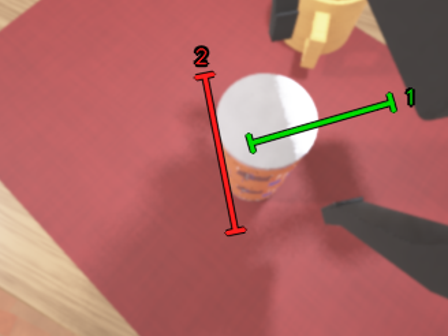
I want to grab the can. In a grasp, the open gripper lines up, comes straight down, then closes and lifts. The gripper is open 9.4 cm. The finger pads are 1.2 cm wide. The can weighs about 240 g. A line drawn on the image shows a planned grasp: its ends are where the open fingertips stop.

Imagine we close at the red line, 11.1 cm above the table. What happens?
It slips out as the fingers close.
